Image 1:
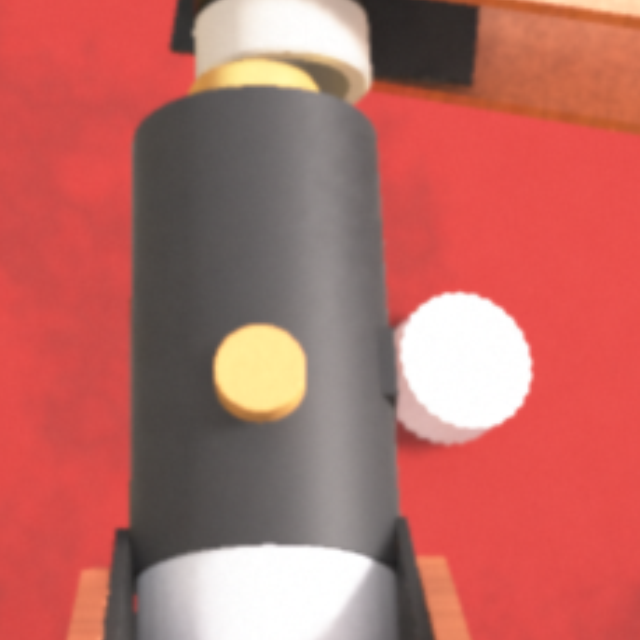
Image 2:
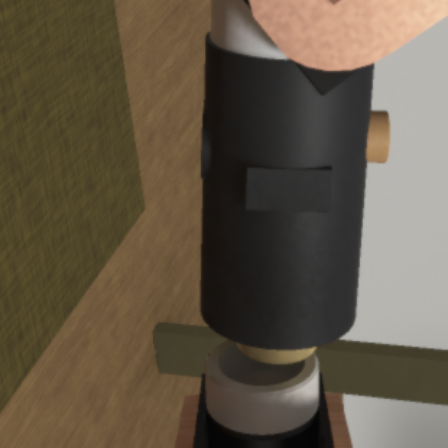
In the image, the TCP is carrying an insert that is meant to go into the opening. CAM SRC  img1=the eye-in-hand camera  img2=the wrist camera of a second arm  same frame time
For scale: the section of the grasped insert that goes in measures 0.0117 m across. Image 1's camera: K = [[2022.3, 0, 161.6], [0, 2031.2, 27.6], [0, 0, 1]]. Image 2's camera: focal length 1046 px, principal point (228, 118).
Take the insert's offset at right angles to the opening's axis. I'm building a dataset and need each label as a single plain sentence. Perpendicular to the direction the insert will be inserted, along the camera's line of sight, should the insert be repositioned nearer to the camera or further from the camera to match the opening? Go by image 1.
It should be repositioned further from the camera.
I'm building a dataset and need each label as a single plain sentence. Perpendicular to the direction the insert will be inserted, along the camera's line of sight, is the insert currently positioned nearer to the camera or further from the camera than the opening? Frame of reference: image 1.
It is positioned nearer to the camera.
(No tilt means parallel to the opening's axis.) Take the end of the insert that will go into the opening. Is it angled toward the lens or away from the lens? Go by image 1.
Away from the lens
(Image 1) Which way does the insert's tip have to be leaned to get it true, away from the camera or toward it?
Toward
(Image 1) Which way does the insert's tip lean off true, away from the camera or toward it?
Away
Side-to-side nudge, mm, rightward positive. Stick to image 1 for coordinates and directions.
2.8 mm
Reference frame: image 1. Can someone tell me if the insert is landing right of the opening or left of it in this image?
It's landing left of it.
